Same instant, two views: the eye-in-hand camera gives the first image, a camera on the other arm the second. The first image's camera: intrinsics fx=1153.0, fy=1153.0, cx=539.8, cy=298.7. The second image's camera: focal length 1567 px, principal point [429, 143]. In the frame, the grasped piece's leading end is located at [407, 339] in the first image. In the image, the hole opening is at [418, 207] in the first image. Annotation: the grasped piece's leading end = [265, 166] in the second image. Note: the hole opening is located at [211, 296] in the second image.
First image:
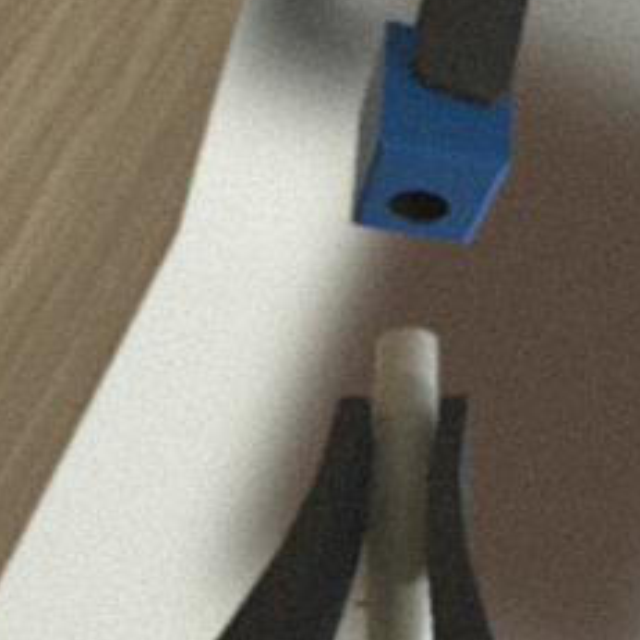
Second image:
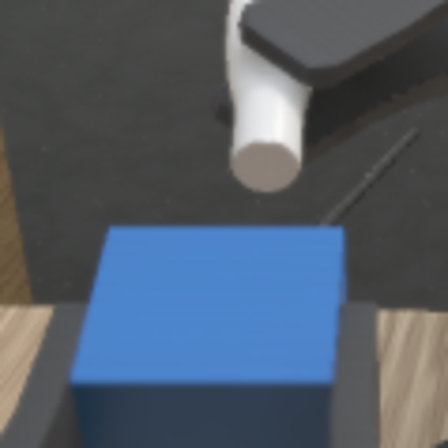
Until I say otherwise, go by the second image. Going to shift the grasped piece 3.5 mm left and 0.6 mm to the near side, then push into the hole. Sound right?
No. Swing the grasped piece's rear end 3° right, pivoting on its tip. Then make that move, and push it straight in.
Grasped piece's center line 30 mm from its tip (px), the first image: [402, 569]
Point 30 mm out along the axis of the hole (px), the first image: [408, 400]
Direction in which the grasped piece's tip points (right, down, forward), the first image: [-0.03, -0.90, 0.43]
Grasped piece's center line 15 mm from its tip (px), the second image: [271, 85]
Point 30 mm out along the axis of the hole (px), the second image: [240, 119]
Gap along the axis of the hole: 22.9 mm
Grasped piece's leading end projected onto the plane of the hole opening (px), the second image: [246, 306]
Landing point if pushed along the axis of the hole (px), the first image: [414, 193]

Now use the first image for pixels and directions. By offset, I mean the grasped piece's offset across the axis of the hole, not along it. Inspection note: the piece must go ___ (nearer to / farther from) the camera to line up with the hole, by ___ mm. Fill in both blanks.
Farther from, 3.5 mm

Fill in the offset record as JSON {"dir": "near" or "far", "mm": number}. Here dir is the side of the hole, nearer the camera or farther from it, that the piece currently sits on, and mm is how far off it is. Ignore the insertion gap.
{"dir": "near", "mm": 3.5}
